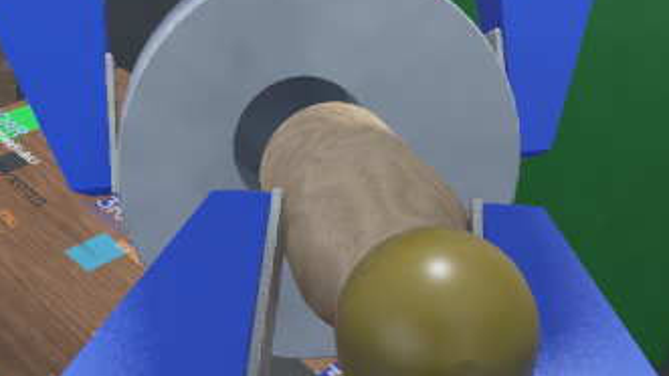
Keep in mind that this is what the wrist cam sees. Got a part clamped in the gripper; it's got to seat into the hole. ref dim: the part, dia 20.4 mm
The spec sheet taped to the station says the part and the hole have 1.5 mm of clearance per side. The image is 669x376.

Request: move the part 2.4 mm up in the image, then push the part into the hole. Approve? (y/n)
No. That move goes the wrong way. Move the part 2.4 mm down in the image. Then slide it straight in.
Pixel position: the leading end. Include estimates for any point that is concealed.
(331, 172)
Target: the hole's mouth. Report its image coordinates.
(303, 144)
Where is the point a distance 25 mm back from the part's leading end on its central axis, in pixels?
(367, 226)
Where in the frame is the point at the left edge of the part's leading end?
(263, 175)
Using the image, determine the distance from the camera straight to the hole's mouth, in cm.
17.4 cm
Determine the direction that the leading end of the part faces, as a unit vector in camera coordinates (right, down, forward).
[-0.18, -0.11, 0.98]
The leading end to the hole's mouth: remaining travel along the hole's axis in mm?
27.4 mm
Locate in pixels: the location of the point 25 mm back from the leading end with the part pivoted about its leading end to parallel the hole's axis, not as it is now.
(367, 226)
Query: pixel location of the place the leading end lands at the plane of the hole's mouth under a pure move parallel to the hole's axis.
(303, 130)
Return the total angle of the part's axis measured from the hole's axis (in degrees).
0
